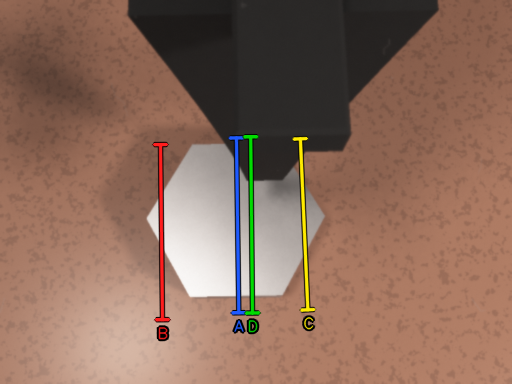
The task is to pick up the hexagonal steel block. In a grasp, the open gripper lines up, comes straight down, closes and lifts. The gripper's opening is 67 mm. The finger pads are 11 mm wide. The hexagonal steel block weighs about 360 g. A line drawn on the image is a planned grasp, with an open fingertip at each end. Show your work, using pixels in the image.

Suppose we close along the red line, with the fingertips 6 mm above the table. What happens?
Open fingertips: [160, 144] and [162, 319]
Way in: clear.
The fingers overlap it by 11 mm from their tips.
They meet a corner or a slope.
That's too steep for friction to hold.
Answer: It slips out as the fingers close.
